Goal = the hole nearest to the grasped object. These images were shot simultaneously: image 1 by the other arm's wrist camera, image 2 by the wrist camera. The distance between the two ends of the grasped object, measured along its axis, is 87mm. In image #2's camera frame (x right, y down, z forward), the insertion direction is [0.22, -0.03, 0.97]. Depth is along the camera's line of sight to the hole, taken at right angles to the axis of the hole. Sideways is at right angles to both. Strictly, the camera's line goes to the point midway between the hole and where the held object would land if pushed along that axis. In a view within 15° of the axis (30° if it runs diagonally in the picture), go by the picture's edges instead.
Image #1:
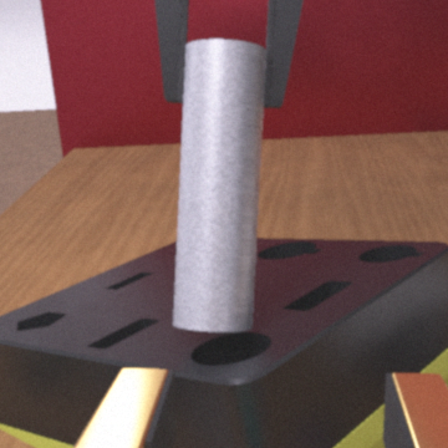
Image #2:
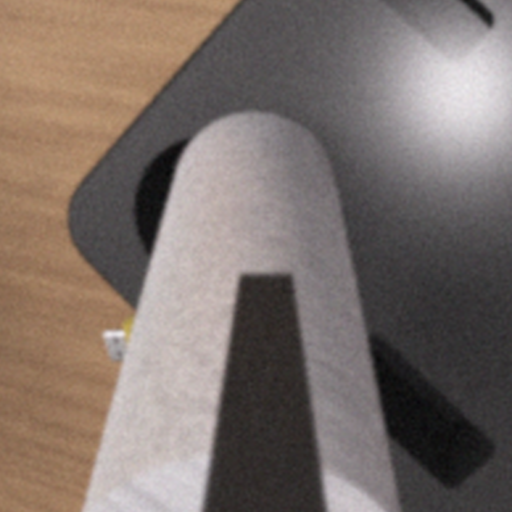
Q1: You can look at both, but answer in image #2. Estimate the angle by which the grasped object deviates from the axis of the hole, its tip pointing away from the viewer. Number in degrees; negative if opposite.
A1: 5
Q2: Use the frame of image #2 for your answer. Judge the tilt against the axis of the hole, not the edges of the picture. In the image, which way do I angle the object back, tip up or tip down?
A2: Tip down
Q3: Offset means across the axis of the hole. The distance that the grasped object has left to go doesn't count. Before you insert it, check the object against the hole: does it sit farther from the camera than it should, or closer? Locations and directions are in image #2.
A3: Closer
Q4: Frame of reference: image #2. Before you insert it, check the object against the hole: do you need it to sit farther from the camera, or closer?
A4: Farther
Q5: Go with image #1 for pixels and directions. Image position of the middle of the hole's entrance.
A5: (231, 348)
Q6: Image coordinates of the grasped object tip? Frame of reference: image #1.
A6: (212, 326)
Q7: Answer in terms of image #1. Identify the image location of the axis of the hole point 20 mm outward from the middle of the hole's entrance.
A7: (218, 286)
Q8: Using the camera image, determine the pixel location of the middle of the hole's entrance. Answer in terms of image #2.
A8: (205, 212)
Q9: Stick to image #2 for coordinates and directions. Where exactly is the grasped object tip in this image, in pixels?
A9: (254, 189)
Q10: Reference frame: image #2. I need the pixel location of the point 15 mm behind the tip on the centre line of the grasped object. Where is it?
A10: (253, 225)
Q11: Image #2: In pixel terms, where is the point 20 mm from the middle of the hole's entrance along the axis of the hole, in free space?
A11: (168, 230)
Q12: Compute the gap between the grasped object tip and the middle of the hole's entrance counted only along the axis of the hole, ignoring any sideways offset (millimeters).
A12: 4.9
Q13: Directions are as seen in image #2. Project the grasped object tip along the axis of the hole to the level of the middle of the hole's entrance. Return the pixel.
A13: (261, 186)
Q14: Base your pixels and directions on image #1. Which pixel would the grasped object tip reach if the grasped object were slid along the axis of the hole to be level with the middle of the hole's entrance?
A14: (215, 340)
